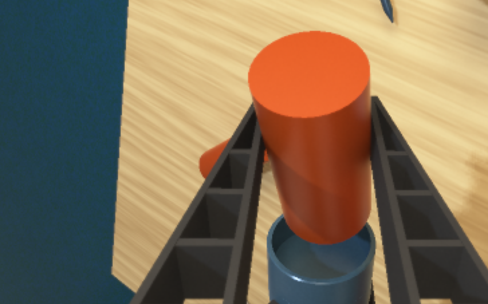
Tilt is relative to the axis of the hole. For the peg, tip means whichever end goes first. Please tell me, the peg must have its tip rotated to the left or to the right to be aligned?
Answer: To the left.

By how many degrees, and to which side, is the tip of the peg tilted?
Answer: 5° to the right

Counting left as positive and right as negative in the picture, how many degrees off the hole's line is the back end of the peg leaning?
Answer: 5°

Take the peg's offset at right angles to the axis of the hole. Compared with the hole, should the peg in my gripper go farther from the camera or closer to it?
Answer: It should go closer to the camera.

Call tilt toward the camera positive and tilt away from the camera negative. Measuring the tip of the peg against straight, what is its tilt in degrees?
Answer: -17°

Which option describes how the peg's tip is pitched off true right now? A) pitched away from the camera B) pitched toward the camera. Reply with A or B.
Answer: A

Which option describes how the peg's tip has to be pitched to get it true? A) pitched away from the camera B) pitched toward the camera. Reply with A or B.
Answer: B

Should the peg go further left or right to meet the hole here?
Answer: left
